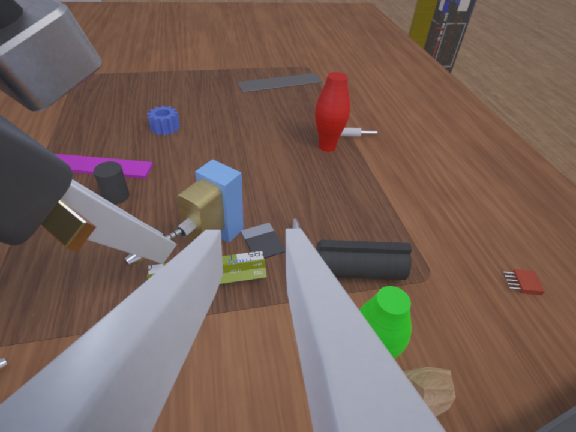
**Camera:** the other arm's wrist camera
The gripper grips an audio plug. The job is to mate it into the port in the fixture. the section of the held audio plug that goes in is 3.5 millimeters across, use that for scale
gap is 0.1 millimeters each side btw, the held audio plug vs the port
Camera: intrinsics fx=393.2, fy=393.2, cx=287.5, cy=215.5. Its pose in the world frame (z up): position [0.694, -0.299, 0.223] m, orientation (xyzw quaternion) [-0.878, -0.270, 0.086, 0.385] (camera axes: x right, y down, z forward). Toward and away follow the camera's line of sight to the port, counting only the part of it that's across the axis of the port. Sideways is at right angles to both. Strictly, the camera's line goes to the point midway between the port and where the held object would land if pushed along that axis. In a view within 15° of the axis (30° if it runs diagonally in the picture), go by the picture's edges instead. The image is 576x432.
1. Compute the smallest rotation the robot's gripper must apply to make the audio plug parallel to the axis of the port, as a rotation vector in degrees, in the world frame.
[2, 0, 9]

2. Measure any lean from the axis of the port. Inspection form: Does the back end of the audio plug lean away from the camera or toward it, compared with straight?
The back end leans 4° away from the camera.

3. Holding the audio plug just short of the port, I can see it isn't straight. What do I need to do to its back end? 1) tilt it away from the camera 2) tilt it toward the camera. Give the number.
2

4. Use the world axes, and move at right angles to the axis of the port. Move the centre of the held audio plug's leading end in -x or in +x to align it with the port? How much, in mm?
0 mm

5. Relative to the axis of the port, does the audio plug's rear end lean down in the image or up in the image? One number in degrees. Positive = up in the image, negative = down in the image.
8

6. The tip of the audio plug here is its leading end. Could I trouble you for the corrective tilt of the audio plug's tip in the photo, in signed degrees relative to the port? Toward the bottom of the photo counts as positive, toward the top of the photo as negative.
-8°

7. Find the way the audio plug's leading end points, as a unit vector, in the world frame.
[0.15, 0.99, -0.04]

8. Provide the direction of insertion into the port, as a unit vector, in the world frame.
[0.00, 1.00, 0.00]

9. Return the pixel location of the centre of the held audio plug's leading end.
(180, 230)

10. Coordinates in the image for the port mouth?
(181, 232)

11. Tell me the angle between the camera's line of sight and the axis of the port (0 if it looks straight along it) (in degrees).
64°

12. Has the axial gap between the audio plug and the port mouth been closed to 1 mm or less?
Yes

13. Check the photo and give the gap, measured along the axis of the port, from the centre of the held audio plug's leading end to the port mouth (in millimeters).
0 mm

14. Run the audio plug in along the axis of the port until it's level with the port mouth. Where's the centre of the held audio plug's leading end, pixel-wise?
(180, 230)

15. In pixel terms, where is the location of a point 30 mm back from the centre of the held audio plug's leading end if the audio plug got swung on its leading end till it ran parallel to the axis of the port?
(145, 259)

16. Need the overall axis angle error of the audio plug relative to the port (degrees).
9°
